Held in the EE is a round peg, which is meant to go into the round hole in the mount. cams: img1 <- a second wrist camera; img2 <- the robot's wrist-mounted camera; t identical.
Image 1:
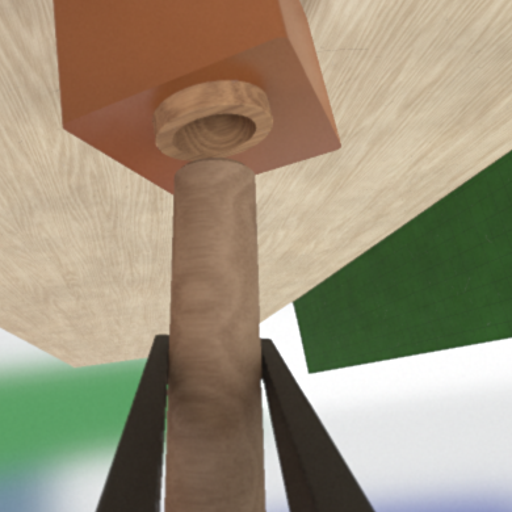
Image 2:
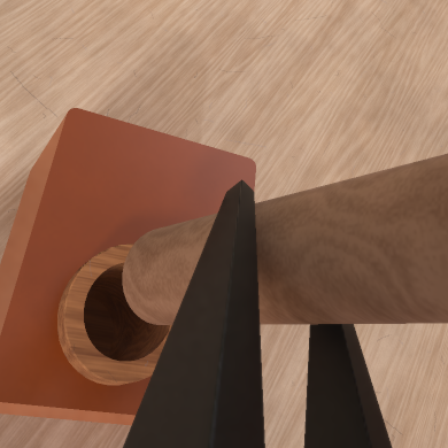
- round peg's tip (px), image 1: (214, 172)
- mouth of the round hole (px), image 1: (214, 135)
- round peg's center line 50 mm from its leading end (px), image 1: (214, 331)
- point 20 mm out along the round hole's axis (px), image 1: (225, 195)
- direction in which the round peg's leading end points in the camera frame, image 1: [0.03, -0.93, 0.37]
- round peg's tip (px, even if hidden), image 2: (161, 275)
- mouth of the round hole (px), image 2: (130, 309)
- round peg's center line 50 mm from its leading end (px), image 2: (263, 261)
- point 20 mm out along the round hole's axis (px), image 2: (154, 297)
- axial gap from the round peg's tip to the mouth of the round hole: 8.1 mm
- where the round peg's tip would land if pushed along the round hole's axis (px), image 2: (151, 280)
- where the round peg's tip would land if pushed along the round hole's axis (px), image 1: (210, 150)
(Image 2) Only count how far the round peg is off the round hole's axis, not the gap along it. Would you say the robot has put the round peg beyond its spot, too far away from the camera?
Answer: Yes
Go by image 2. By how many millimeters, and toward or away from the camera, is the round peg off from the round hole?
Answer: 9.0 mm away from the camera.
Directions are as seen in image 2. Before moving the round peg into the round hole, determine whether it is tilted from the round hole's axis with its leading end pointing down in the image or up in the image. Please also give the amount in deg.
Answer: up, 9°
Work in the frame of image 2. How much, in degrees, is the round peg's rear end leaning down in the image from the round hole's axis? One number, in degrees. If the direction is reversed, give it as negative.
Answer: 9
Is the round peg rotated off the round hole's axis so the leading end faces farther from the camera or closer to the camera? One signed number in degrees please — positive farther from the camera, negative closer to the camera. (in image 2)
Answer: -3
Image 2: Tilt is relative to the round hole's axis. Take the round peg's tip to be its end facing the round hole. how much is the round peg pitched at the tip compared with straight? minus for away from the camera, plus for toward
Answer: +3°
